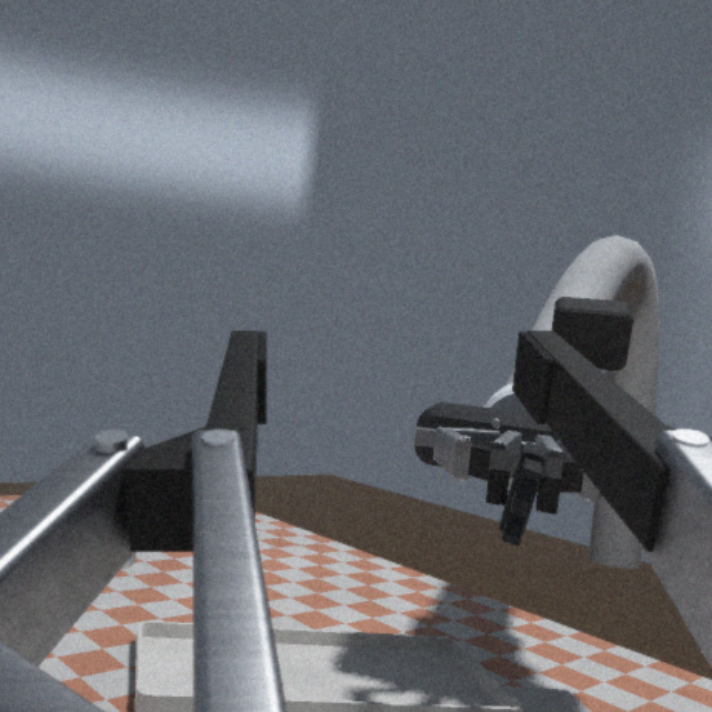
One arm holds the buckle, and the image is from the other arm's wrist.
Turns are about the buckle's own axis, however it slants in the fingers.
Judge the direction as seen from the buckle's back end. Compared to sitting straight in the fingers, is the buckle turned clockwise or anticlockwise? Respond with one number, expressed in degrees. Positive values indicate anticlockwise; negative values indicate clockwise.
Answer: 9.7
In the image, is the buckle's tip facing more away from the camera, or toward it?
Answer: Toward
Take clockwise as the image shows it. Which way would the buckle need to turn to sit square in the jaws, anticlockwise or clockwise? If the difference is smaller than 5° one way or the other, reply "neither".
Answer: Anticlockwise
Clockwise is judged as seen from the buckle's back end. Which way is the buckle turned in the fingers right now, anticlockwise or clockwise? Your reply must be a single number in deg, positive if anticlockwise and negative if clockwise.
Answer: 9.7
